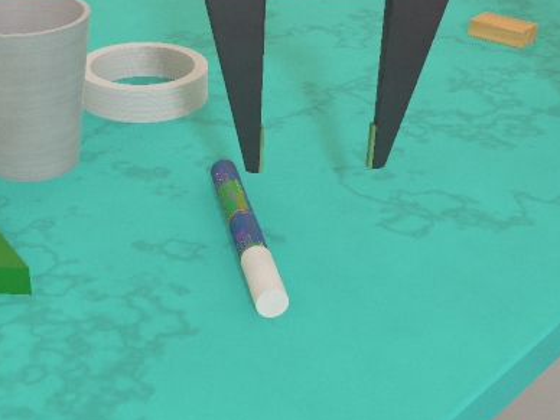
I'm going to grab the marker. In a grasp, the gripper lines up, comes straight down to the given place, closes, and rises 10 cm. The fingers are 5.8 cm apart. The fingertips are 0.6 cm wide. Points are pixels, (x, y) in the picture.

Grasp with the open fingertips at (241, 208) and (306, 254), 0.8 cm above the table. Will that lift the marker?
No
